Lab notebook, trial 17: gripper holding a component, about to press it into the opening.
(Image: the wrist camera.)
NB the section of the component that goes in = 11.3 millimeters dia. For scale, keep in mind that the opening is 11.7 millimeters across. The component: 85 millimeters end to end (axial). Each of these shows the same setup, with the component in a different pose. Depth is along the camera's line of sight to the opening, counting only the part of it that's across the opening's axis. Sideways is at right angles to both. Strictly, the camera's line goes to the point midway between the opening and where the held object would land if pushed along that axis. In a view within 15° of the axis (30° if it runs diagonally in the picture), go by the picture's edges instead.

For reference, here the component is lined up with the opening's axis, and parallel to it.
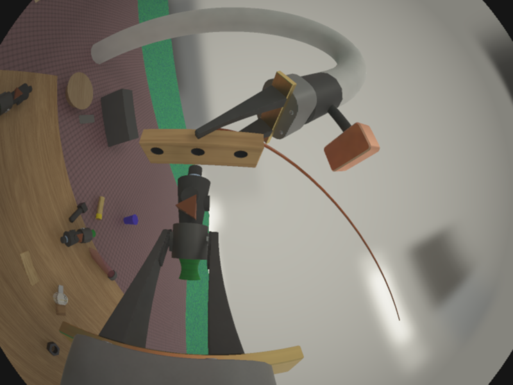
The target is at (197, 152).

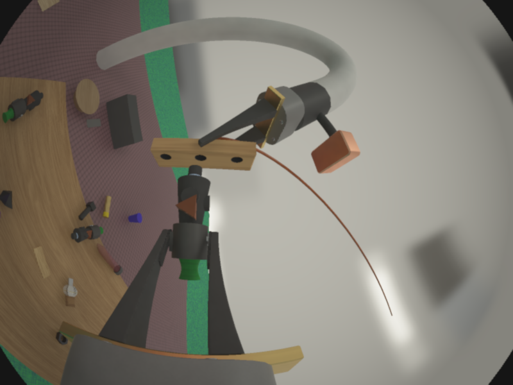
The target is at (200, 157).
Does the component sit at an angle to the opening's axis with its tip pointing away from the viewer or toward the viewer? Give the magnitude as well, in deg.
0°

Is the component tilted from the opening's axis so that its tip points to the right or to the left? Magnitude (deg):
0°

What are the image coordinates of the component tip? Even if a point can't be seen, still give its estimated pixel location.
(195, 167)

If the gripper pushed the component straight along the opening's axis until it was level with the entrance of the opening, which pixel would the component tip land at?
(199, 141)

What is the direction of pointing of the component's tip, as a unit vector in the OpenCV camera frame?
[-0.03, -0.94, 0.33]
